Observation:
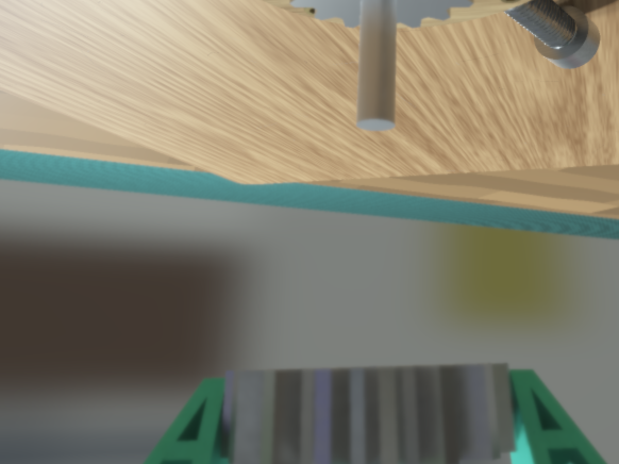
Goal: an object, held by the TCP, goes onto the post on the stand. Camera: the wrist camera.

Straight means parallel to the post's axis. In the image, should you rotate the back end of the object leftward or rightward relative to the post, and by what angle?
Leftward, 3°

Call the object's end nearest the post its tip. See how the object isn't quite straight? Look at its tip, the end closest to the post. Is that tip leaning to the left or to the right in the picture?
Left

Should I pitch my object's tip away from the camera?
No.

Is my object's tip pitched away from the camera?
Yes.

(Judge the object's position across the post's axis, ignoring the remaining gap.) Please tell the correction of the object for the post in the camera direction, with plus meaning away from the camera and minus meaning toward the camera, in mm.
+3 mm
